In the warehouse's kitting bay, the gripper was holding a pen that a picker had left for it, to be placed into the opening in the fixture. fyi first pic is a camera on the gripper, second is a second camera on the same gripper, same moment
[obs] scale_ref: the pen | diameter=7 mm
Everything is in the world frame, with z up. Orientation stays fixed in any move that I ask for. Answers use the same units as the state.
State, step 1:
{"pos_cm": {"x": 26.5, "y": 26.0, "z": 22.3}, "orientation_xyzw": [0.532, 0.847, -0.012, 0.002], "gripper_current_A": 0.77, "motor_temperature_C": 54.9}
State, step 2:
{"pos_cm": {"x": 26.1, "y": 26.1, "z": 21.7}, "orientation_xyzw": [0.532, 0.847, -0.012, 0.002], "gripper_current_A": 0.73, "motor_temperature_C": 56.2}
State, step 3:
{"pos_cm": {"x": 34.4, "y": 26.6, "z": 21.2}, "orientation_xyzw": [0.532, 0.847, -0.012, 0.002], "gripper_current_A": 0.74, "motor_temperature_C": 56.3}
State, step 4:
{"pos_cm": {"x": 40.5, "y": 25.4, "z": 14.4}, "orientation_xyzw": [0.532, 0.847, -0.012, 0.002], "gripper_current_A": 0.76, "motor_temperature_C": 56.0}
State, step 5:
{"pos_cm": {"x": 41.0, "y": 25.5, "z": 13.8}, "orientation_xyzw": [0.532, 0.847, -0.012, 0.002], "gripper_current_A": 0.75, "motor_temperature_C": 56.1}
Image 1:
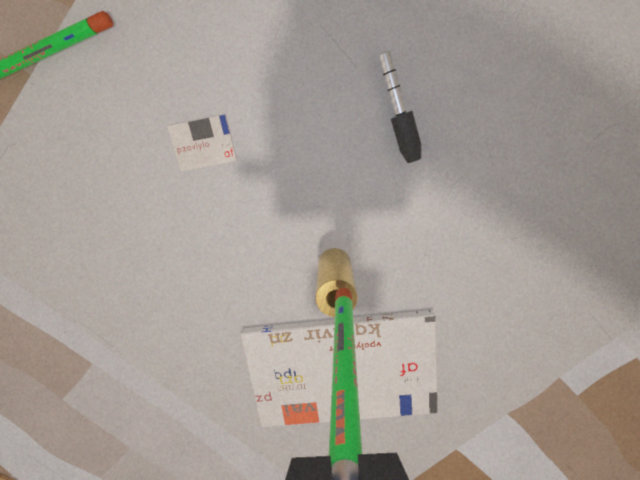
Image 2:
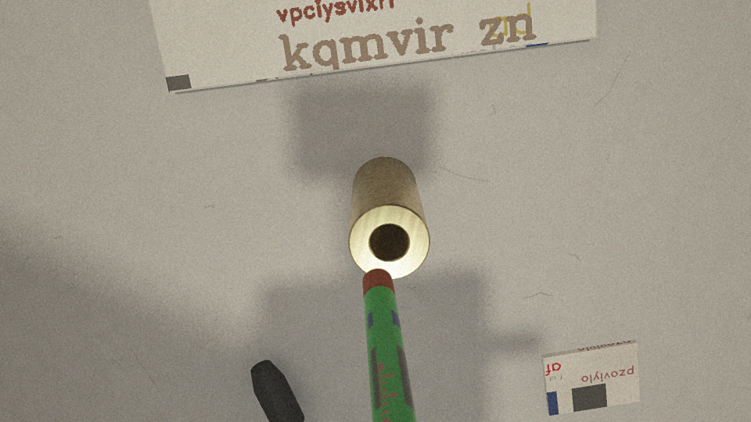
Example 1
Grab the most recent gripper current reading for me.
0.75 A
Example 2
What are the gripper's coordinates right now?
{"x": 41.0, "y": 25.5, "z": 13.8}
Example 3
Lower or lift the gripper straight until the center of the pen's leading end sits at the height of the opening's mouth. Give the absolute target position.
{"x": 41.0, "y": 25.5, "z": 13.1}
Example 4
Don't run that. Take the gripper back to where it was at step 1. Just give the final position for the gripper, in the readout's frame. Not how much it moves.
{"x": 26.5, "y": 26.0, "z": 22.3}
